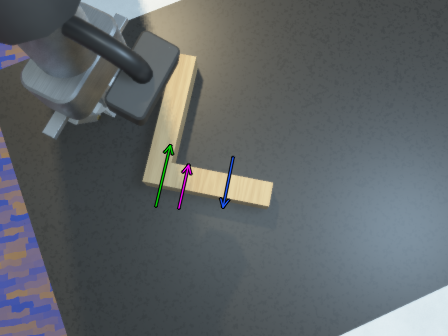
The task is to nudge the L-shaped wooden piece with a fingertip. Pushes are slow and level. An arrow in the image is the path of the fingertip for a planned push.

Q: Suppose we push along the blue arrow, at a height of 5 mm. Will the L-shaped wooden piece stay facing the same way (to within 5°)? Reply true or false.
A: false
